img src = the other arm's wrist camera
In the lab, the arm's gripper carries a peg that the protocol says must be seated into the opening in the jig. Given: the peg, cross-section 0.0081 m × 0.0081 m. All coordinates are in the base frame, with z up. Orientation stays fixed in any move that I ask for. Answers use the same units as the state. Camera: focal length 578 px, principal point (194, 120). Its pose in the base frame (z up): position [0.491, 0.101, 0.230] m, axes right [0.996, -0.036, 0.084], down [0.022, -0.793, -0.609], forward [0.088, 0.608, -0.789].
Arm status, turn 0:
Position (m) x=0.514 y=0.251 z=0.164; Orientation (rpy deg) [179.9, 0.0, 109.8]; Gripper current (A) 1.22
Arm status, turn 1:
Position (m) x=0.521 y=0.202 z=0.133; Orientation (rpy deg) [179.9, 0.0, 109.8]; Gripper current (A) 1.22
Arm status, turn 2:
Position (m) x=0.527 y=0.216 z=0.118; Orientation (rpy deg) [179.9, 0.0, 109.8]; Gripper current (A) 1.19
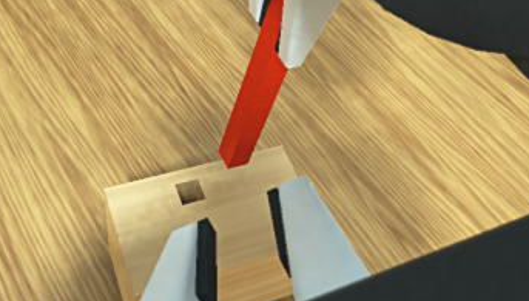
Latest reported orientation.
[179.9, 0.0, 109.8]

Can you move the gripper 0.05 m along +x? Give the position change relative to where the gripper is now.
x=0.050 y=0.000 z=0.000
